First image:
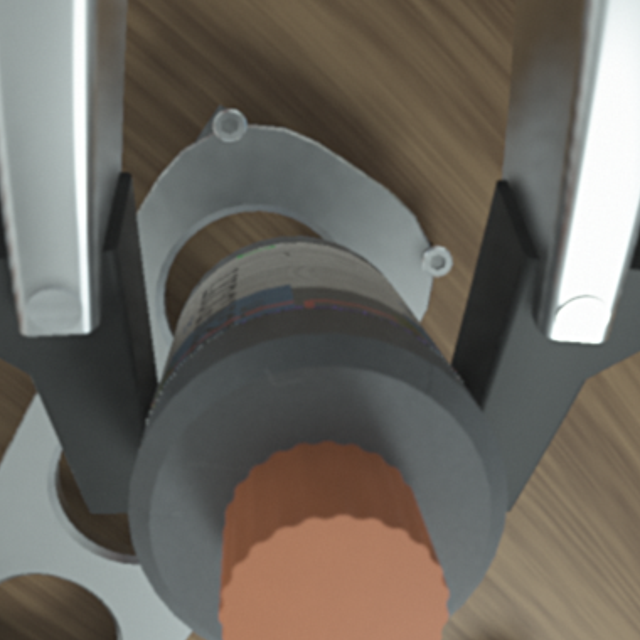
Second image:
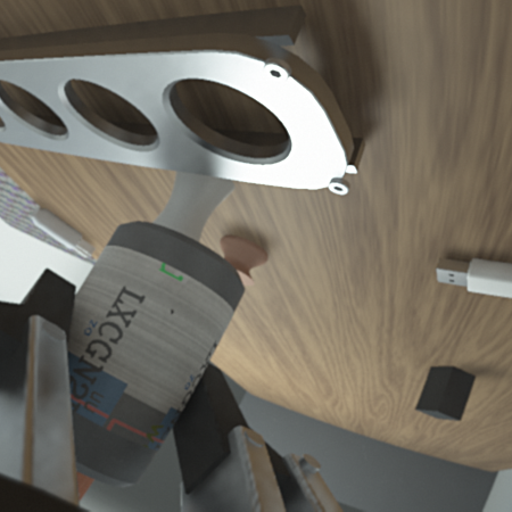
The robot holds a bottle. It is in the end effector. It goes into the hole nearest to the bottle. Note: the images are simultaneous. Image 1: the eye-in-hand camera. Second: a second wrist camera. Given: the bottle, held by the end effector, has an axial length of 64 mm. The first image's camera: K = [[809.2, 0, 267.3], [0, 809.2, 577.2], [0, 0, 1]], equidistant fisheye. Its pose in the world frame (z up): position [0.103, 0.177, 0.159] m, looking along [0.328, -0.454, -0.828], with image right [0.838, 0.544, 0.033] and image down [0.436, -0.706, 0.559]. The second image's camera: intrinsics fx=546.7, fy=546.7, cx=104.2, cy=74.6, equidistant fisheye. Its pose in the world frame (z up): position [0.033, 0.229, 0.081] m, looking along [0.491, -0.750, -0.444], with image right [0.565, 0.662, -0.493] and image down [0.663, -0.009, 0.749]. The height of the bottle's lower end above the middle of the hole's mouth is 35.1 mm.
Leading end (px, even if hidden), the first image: [293, 347]
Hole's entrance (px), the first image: [255, 302]
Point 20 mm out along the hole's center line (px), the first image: [258, 334]
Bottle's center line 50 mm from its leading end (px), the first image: [321, 521]
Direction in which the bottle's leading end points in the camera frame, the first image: [-0.02, -0.55, 0.84]
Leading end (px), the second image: [183, 254]
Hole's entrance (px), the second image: [225, 125]
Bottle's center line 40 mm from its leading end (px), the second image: [93, 408]
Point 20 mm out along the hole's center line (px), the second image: [192, 191]
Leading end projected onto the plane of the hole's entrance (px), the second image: [244, 132]
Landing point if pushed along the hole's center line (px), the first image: [281, 289]
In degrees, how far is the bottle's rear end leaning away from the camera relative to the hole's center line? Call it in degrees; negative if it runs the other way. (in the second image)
-1
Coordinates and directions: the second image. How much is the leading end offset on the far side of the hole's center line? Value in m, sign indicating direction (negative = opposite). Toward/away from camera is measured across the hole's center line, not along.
-0.0011
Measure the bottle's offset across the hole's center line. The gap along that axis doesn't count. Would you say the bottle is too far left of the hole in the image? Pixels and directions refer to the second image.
No
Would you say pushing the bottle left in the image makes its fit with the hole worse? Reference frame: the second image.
No
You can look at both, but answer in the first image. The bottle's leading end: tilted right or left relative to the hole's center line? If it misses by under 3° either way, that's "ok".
ok
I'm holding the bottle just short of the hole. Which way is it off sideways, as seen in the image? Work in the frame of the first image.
Right.
